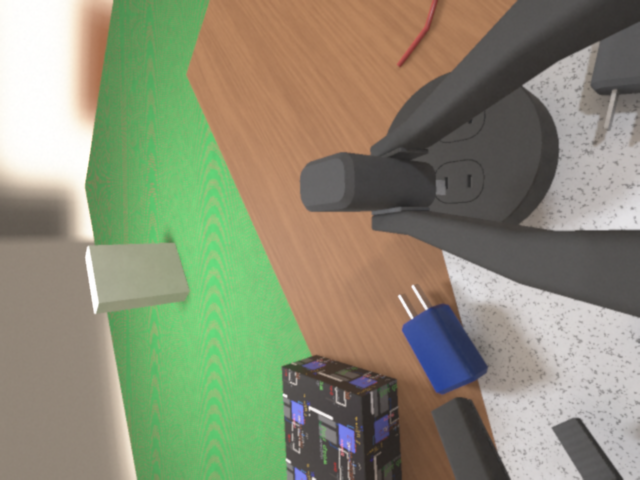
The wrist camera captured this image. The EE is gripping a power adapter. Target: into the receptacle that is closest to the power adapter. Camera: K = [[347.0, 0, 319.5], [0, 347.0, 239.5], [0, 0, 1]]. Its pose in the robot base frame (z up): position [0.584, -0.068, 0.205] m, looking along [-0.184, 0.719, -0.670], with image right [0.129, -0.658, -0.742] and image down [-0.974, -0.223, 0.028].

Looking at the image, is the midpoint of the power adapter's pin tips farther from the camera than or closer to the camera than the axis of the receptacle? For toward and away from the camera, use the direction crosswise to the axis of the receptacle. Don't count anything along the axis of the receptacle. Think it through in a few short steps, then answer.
Tip at [432, 189], receptacle at [457, 182]
Gap along the axis ≈ 35.4 mm
Pushed straight in, it lands at [467, 194]
Its miss has a component of 12.8 px closer to the camera
Scale that way ≈ 1.81 px/mm
Offset = 12.8 / 1.81 = 7.1 mm
=> Closer

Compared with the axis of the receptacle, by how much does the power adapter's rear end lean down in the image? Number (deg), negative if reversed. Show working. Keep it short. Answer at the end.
Tip at [432, 189]
50 mm back along its center line: [348, 185]
If it were straight, that would be at [359, 179]
The difference has a component of 7.0 px down in the image
At about 2.78 px/mm, that's 7.0 / 2.78 = 2.5 mm
Its rear end leans asin(2.5 / 50) = 3° that way, so its tip points up in the image
=> 3

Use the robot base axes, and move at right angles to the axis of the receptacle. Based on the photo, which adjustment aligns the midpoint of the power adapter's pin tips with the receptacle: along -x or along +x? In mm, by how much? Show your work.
Move down in the image ≈ -5.5 mm, along [-1.00, 0.03, 0.00]
Move farther from the camera ≈ 7.1 mm, along [0.03, 1.00, 0.00]
x: -5.5 × -1.0 + 7.1 × 0.03 = 5.7 mm
=> +x, 5.7 mm

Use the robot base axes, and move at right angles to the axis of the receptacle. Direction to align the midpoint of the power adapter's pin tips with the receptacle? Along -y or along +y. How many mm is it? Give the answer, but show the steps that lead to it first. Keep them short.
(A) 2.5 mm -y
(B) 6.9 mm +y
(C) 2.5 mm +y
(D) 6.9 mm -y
Move down in the image ≈ -5.5 mm, along [-1.00, 0.03, 0.00]
Move farther from the camera ≈ 7.1 mm, along [0.03, 1.00, 0.00]
y: -5.5 × 0.03 + 7.1 × 1.0 = 6.9 mm
=> B

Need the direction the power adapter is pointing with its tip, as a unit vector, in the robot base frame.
[0.05, -0.10, -0.99]

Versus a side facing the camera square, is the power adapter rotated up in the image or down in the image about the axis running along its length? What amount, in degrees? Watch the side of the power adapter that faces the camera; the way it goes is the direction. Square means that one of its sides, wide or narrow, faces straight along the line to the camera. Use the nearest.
Up, 9°

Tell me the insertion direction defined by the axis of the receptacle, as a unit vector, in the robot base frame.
[0.00, 0.00, -1.00]

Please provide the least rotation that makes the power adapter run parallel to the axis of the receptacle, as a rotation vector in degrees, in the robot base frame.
[6, 3, 0]
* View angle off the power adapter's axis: 36°
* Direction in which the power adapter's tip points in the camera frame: [0.81, -0.05, 0.59]
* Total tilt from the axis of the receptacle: 6°
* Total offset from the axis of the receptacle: 9.0 mm
